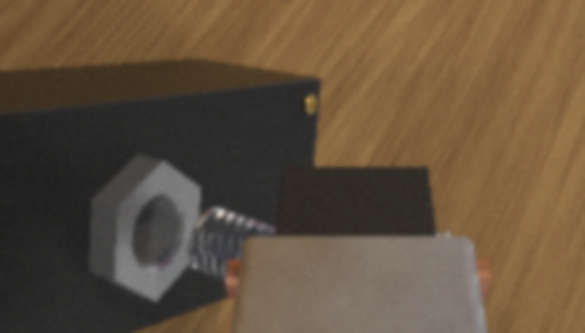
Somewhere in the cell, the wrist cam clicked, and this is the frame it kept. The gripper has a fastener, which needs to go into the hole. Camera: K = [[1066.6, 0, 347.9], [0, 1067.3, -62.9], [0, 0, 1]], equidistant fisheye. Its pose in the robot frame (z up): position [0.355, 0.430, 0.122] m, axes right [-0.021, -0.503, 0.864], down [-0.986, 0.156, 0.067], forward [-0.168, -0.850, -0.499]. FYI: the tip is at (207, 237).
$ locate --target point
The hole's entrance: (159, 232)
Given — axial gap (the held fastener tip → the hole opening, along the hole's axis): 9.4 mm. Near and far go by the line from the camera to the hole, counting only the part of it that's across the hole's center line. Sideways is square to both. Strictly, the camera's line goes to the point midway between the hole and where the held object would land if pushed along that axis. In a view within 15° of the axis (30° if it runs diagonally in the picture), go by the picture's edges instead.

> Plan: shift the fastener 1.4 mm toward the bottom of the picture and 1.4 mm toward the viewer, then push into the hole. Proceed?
No. Swing the fastener's back end 5 deg toward the top of the picture and 4 deg toward the viewer, pivoting on its tip. Then make that move, and guide it straight in.
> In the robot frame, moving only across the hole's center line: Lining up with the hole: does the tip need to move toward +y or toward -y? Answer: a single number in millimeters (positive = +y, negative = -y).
1.9
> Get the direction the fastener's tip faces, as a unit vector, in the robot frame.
[0.12, 0.01, -0.99]
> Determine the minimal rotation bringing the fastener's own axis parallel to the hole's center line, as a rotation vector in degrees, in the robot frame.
[-1, 7, 0]
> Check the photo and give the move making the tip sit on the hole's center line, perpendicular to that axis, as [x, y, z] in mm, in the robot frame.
[-0.5, 1.9, 0.0]
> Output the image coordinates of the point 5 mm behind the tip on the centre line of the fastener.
(230, 247)
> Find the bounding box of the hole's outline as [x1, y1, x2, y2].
[134, 196, 182, 268]
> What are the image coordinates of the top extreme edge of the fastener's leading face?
(218, 207)
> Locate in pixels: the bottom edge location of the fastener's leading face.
(196, 268)
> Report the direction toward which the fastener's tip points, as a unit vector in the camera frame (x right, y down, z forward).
[-0.87, -0.18, 0.47]
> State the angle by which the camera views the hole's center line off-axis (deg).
53
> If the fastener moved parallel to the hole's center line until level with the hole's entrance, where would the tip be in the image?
(165, 226)
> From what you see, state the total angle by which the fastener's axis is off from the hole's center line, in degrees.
7
